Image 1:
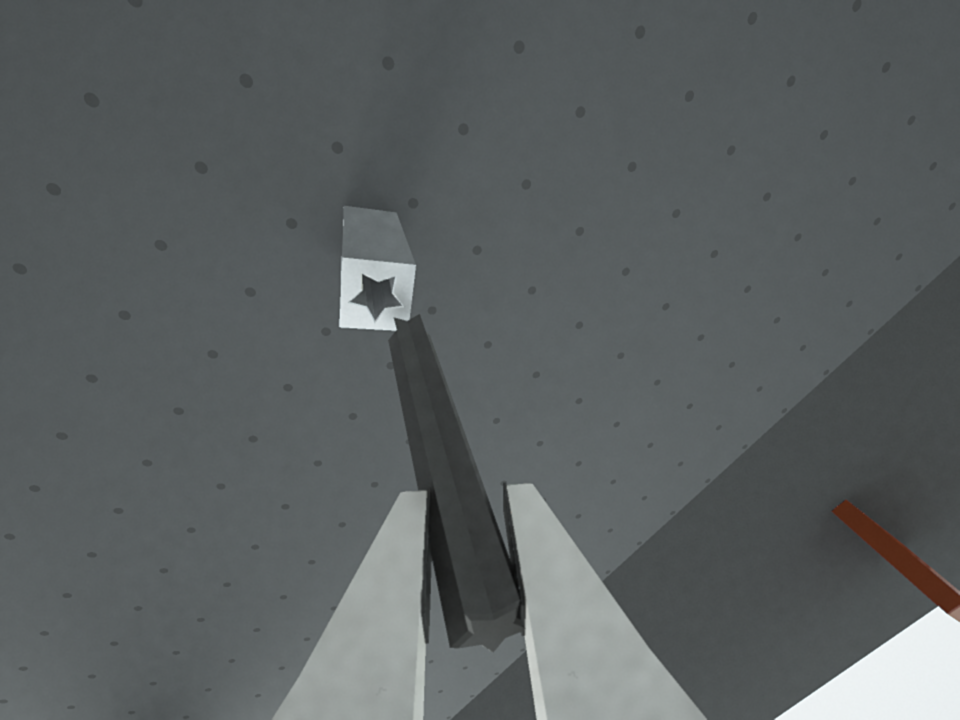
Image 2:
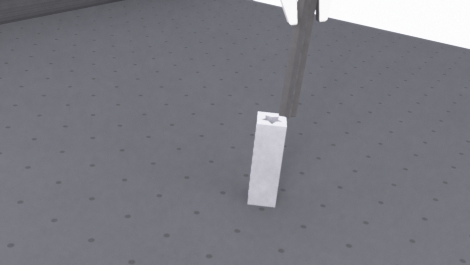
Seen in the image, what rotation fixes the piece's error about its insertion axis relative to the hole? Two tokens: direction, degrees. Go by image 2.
clockwise 12

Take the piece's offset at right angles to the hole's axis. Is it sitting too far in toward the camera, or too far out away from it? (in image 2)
Too far in toward the camera

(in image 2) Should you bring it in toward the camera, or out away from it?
Out away from it

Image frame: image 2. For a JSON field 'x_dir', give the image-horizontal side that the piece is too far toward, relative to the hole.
right
